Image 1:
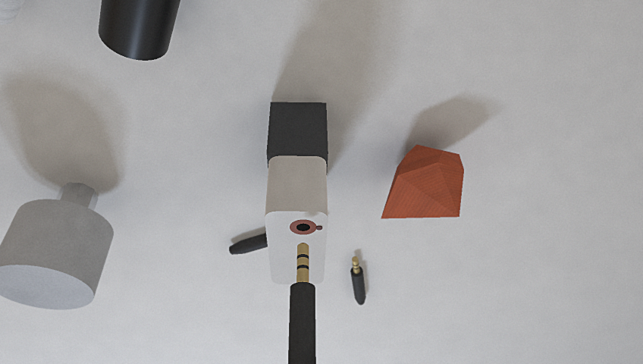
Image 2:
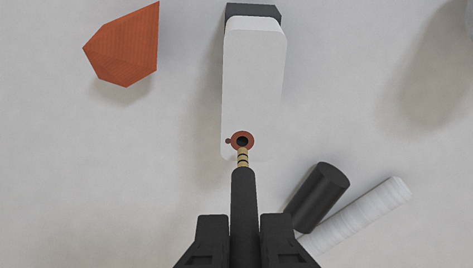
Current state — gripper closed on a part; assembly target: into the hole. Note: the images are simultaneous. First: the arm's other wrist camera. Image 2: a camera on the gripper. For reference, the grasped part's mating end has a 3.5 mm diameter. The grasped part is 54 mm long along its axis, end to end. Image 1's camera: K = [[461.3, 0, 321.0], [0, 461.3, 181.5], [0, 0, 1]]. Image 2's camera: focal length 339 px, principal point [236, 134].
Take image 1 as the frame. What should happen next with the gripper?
It's lined up and straight, so guide it straight in.
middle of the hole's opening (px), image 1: [303, 227]
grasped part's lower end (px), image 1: [303, 244]
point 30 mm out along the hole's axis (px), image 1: [302, 321]
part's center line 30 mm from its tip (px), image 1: [302, 344]
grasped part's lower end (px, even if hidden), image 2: [242, 151]
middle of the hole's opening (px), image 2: [242, 141]
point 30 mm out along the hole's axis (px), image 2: [243, 197]
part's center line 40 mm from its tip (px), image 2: [244, 244]
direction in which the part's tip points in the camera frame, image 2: [0.00, -0.49, 0.87]
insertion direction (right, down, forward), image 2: [0.00, -0.49, 0.87]
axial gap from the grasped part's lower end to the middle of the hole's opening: 6.3 mm
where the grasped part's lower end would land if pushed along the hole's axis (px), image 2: [242, 141]
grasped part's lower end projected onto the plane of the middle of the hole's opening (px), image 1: [303, 227]
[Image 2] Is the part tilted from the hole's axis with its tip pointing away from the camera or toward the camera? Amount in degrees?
0°
